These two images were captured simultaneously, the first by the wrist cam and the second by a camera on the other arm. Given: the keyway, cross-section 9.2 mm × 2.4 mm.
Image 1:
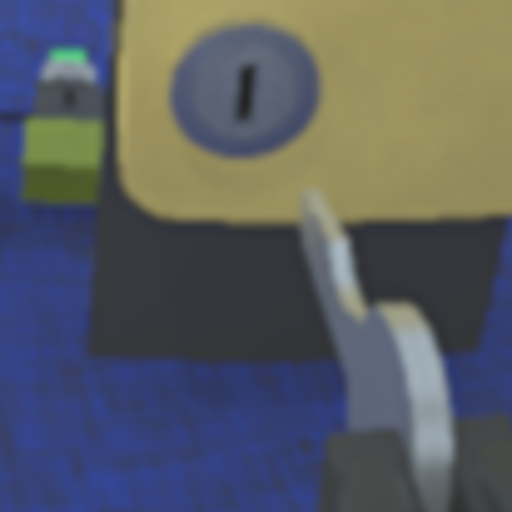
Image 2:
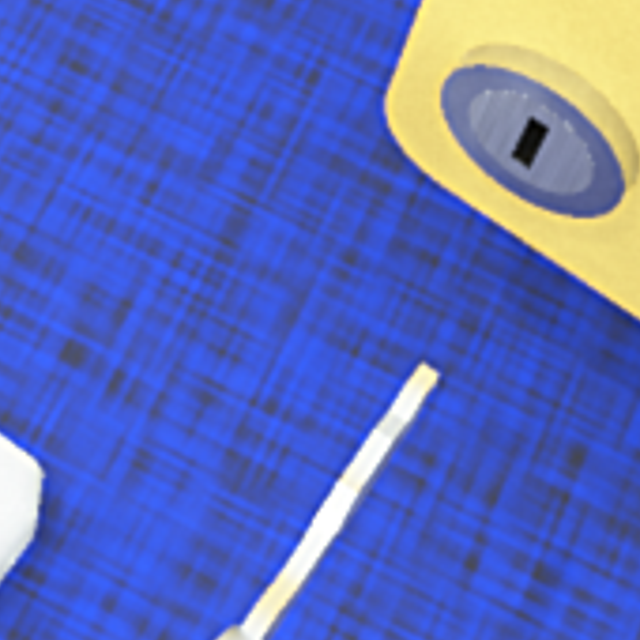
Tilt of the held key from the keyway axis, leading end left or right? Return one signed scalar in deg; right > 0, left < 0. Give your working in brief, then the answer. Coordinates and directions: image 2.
Leading end at [428, 374]
30 mm back along its center line: [265, 619]
If it were straight, that would be at [258, 614]
The difference has a component of 8.4 px right
At about 11.11 px/mm, that's 8.4 / 11.11 = 0.8 mm
Its tail end leans asin(0.8 / 30) = 2° that way, so its leading end points left
Answer: -2
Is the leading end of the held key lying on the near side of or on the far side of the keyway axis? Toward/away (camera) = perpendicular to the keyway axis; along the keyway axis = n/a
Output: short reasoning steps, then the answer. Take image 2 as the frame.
Image 2: leading end at [428, 374], keyway at [530, 142]
Image 1: leading end at [309, 199], keyway at [245, 93]
Let g be the gap along the axis, d the offset away from image 2's camera, and s the offset to the right in image 2
s ≈ 5.2 mm
In image 2 it looks 24.4 mm out along the axis: 0.86 g + 0.52 d - 0.01 s = 24.4
In image 1 it looks 15.1 mm out along the axis: 0.44 g + 0.83 d + 0.34 s = 15.1
Solving: g = 27.6 mm, d = 1.5 mm
Answer: far side
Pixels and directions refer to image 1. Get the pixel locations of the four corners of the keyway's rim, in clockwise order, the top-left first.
[240, 65], [257, 65], [251, 122], [234, 121]
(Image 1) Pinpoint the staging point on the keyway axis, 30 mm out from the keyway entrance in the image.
[271, 196]
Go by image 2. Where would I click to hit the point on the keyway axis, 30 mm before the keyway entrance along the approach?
[376, 354]
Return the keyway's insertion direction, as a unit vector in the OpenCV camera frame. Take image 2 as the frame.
[0.59, -0.63, 0.51]
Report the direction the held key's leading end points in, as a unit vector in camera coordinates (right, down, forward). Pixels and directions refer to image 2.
[0.57, -0.64, 0.52]
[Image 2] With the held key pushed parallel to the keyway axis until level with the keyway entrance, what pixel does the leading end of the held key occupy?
[568, 177]
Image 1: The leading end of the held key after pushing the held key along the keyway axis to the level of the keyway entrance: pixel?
[279, 105]
